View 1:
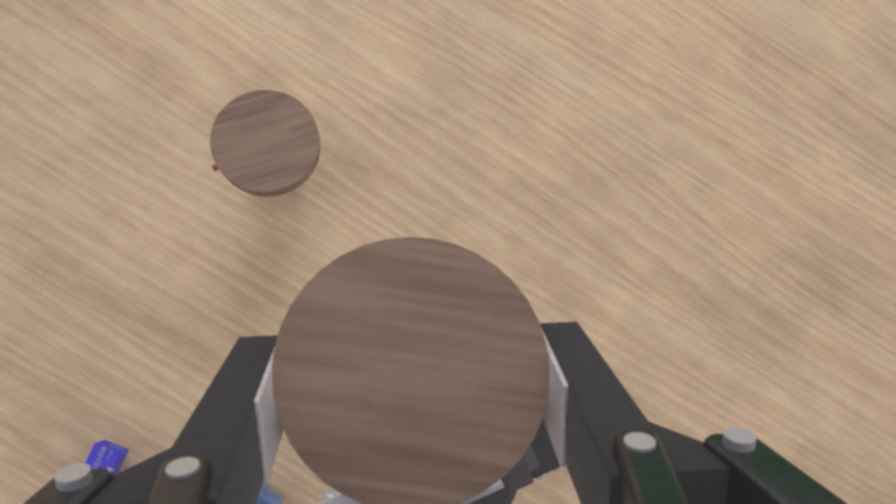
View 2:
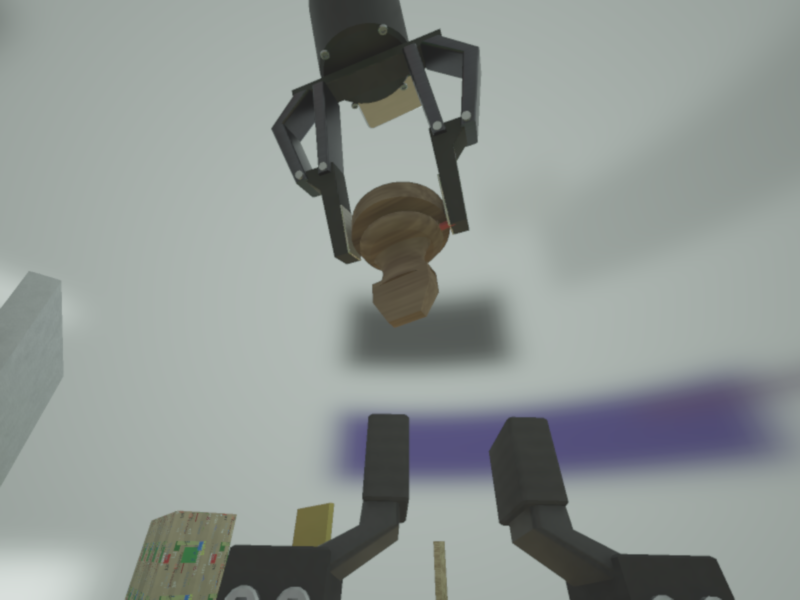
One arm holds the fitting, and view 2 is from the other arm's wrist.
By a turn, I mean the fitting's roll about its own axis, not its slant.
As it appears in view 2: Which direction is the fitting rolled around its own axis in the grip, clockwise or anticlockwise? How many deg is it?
anticlockwise, 11 degrees
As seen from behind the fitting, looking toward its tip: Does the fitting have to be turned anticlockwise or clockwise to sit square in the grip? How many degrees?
anticlockwise, 11 degrees
